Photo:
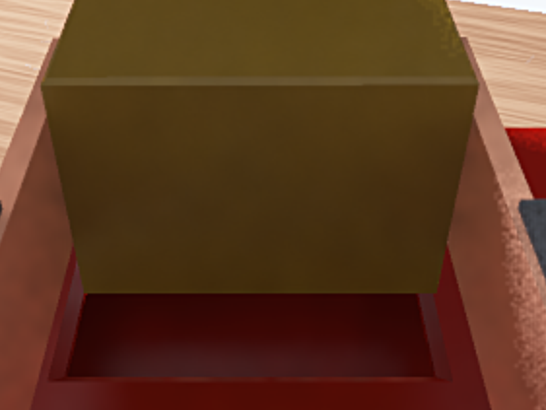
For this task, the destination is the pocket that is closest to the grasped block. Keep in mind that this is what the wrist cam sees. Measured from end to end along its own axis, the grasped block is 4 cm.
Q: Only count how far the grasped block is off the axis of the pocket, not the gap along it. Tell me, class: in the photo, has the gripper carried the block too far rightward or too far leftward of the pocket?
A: It has carried it too far rightward.

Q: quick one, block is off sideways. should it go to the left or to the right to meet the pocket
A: to the left

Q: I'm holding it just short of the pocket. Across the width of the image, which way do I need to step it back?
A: To the left.

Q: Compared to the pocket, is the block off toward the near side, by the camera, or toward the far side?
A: Toward the far side, 1.9 mm.

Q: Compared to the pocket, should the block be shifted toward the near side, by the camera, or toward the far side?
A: Toward the near side, 1.9 mm.

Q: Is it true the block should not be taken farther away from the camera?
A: Yes
